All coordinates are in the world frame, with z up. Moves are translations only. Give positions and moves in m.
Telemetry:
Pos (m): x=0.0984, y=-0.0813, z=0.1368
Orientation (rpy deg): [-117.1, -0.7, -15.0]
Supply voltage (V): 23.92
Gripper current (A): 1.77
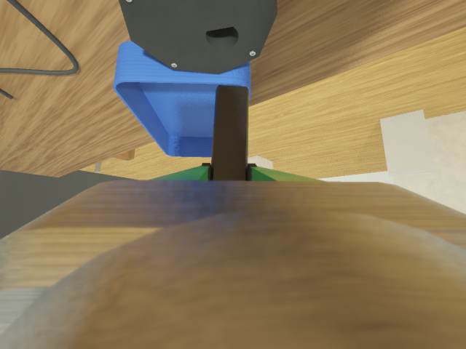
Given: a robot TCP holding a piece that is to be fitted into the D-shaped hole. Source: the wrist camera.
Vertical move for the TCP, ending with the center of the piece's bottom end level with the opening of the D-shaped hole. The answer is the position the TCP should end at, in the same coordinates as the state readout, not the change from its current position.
x=0.0984, y=-0.0813, z=0.0915
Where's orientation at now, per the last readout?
[-117.1, -0.7, -15.0]
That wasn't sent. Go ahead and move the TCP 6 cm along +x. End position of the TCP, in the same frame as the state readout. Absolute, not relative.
x=0.1584, y=-0.0813, z=0.1368
